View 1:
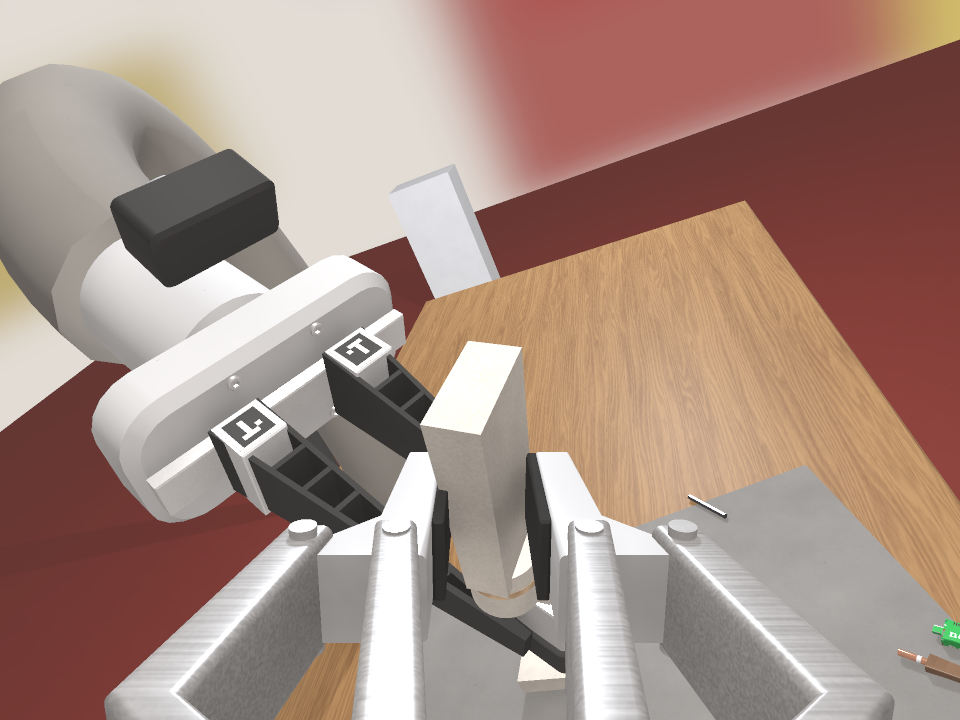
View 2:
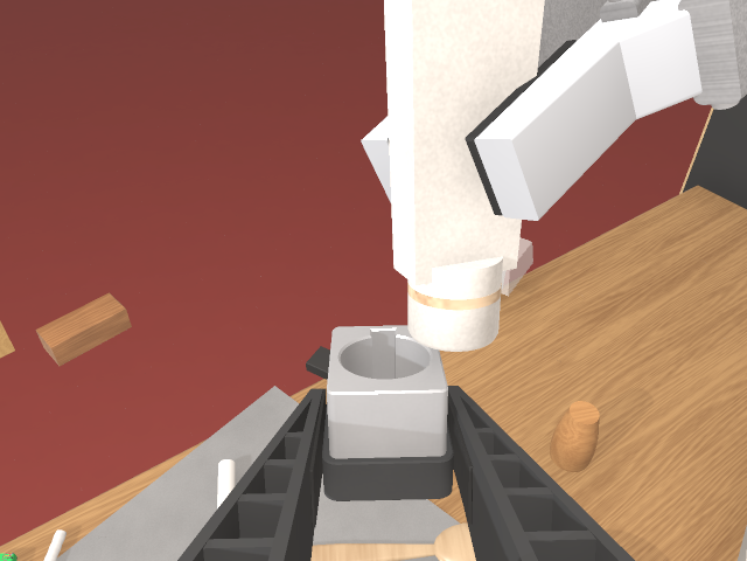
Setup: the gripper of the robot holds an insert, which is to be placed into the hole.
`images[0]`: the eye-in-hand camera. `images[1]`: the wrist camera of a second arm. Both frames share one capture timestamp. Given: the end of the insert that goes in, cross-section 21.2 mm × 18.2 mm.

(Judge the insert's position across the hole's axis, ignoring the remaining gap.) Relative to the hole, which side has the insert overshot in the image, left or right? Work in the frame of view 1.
Left
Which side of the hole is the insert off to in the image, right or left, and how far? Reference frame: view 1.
Left, 10 mm
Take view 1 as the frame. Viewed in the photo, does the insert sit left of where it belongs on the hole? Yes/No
Yes
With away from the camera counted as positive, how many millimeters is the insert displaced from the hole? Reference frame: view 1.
-9 mm
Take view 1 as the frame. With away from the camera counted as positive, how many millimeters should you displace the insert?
9 mm
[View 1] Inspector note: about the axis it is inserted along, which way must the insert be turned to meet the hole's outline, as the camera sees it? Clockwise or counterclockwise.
clockwise
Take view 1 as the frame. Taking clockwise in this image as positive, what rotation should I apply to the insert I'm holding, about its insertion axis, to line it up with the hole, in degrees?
+21°
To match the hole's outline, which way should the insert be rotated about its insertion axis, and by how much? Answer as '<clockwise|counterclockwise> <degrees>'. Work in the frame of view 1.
clockwise 21
